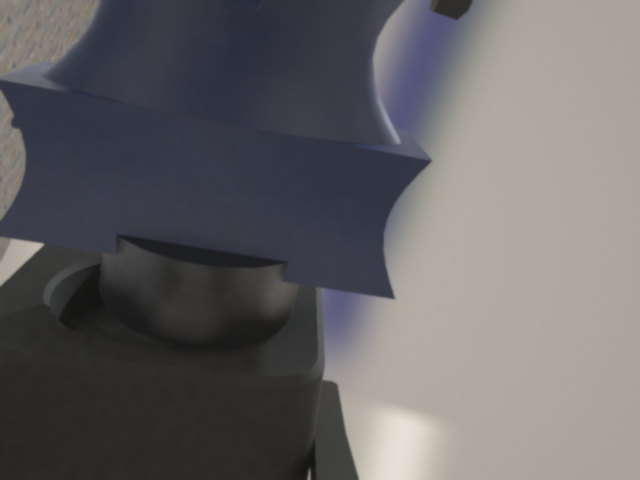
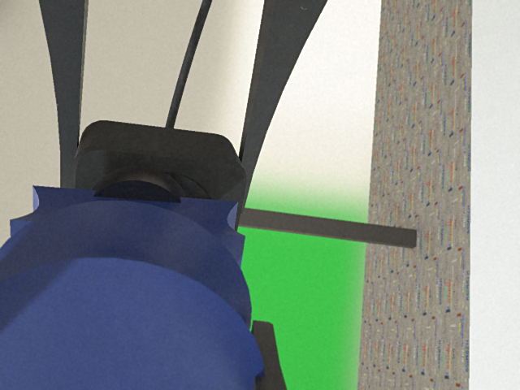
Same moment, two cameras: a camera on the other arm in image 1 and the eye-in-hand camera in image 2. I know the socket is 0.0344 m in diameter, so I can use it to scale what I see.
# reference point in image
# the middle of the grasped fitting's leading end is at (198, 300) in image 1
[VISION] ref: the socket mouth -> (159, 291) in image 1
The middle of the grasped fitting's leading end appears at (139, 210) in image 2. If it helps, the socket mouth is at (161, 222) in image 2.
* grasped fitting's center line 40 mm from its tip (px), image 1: (236, 50)
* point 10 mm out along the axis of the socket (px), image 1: (161, 236)
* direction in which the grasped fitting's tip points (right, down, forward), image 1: [-0.20, 0.92, 0.34]
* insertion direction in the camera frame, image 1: [-0.12, 0.93, 0.34]
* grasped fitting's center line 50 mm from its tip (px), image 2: (122, 304)
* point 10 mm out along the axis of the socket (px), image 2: (162, 237)
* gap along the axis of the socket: 1.4 mm
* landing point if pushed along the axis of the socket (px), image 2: (139, 208)
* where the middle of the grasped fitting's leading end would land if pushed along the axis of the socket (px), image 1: (198, 308)

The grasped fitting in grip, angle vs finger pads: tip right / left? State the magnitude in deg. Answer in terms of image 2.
left, 7 degrees

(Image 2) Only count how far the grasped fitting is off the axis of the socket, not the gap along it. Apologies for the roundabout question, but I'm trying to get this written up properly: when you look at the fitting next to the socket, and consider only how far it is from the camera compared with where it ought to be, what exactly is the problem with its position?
It's too close to the camera

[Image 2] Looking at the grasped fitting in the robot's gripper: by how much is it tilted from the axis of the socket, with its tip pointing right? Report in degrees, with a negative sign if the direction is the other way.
4

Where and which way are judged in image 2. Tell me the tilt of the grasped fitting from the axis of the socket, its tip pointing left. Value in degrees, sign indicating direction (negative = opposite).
-4

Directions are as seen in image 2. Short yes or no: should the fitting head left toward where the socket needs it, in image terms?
No

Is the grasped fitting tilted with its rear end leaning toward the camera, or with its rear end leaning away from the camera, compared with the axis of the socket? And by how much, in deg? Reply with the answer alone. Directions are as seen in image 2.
toward, 1 degree

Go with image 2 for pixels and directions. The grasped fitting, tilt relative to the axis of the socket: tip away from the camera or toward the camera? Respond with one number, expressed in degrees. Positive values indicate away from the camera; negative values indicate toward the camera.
1

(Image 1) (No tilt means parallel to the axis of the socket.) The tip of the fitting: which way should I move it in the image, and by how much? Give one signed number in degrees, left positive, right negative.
-4°

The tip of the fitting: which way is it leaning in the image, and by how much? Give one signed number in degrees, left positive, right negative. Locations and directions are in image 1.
4°
